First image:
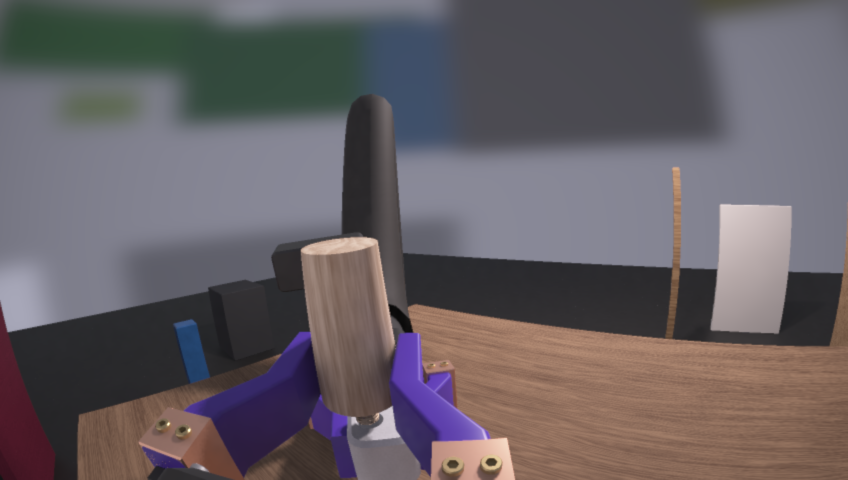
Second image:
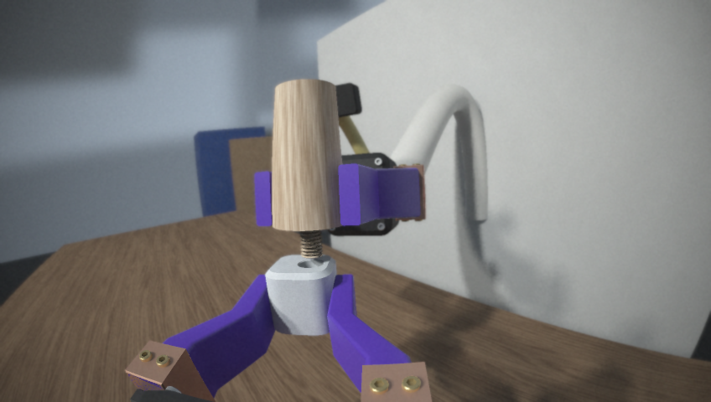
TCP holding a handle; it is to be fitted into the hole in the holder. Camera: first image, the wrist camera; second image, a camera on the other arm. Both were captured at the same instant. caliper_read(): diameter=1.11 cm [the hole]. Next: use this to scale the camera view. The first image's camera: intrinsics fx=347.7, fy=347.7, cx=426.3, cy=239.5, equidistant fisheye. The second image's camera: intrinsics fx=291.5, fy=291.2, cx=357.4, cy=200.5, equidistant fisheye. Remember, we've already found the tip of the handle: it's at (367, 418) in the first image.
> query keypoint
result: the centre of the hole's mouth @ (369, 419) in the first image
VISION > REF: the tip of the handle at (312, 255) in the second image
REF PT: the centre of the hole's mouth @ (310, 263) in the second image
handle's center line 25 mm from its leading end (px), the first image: (357, 368)
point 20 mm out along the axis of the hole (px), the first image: (362, 381)
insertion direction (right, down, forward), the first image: [0.06, 0.98, 0.18]
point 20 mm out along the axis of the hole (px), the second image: (306, 218)
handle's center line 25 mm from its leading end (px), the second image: (308, 198)
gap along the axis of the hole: 2.9 mm
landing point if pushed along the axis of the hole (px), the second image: (312, 261)
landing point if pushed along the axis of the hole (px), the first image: (368, 423)
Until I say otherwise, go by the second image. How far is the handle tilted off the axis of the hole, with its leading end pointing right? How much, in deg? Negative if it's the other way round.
-1
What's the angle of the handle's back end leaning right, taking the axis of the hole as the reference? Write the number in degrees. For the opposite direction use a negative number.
1
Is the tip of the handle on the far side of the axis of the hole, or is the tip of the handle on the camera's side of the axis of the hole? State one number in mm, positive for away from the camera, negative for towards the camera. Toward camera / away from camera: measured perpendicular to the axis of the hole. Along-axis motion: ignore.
2.2
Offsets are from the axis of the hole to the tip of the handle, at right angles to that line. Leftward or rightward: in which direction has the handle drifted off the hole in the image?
Rightward
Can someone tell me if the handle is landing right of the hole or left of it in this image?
It's landing right of it.
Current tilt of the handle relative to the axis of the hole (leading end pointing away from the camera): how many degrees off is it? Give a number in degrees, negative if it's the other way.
-1
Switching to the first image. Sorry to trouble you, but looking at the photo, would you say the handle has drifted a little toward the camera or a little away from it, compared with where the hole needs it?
toward
